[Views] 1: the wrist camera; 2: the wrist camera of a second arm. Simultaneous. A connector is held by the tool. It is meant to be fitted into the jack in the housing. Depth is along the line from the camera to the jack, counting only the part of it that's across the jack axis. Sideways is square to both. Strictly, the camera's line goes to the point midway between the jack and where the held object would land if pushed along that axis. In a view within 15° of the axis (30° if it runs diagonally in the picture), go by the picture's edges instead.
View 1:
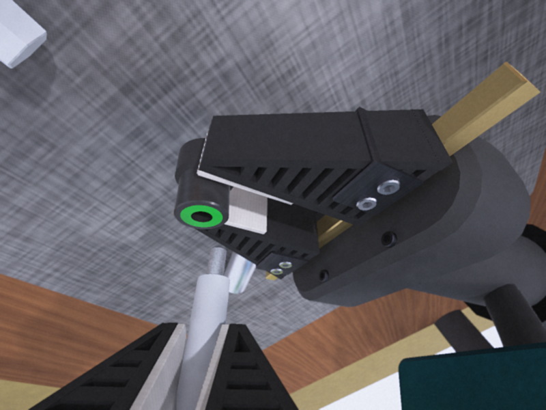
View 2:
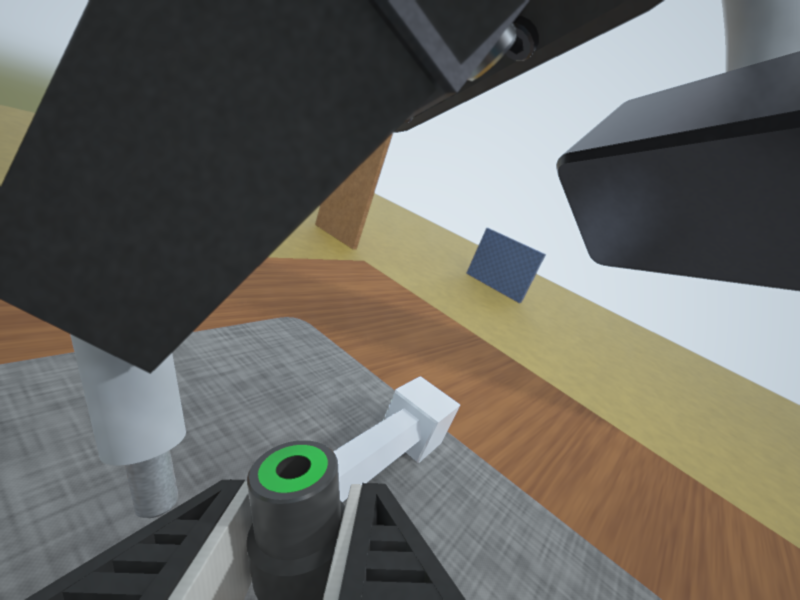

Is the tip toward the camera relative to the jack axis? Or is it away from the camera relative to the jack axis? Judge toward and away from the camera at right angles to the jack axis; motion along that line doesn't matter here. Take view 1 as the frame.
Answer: away

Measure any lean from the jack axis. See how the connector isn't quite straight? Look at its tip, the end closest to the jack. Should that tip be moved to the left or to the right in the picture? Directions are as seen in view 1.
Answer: Left

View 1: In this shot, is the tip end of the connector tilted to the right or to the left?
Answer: It's tilted to the right.

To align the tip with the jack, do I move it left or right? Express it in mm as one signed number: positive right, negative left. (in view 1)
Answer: -6

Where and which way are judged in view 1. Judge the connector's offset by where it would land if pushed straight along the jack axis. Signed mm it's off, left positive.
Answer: -6 mm
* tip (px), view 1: x=218, y=248
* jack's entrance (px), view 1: x=201, y=216
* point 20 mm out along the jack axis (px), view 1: x=194, y=287
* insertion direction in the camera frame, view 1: [-0.07, -0.83, 0.55]
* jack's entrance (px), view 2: x=293, y=466
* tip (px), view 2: x=158, y=508
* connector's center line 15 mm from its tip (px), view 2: x=139, y=416
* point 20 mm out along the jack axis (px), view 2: x=283, y=362
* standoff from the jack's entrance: 1 mm
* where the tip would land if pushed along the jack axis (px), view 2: x=159, y=511
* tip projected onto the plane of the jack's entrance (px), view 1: x=218, y=246
